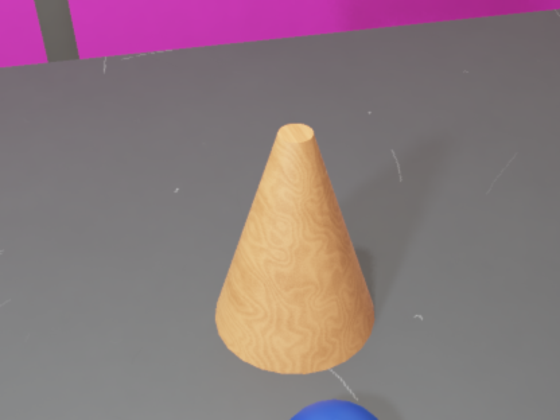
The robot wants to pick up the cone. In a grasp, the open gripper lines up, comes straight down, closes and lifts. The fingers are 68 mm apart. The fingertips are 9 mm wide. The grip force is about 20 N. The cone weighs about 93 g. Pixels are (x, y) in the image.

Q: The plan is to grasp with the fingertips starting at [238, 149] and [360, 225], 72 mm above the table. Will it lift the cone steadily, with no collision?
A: Yes.
